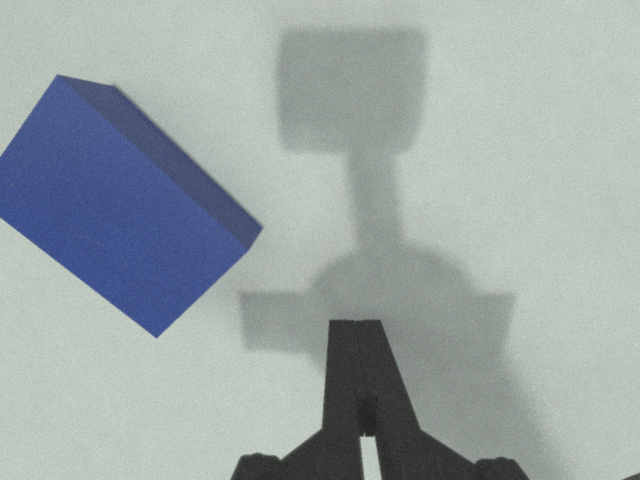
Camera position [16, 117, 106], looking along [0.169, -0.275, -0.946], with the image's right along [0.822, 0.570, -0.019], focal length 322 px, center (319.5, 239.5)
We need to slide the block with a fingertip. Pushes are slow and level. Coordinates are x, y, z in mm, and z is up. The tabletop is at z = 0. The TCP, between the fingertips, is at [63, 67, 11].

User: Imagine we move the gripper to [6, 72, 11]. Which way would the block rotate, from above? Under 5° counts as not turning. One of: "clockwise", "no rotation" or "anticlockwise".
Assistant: anticlockwise
